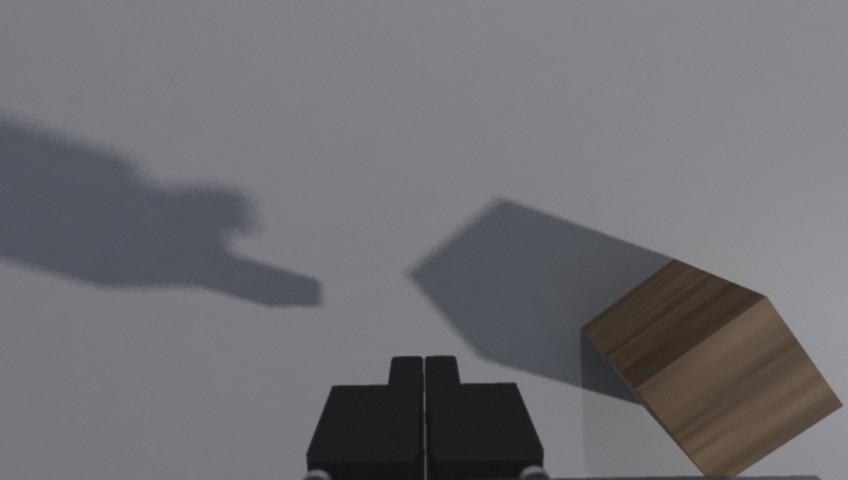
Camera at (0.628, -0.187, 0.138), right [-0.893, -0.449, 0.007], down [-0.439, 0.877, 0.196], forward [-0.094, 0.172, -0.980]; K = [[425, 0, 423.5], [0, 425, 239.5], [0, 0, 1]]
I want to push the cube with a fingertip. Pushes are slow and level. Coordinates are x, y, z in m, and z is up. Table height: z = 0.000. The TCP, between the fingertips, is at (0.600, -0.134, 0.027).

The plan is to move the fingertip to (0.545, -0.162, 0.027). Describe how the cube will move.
It slides along with almost no turn.

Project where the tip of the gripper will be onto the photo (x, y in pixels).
(641, 371)

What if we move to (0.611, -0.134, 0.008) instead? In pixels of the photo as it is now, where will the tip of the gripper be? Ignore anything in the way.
(395, 327)

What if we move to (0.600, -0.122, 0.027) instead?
(405, 404)

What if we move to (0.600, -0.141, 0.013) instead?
(432, 330)

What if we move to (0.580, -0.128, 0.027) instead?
(477, 416)
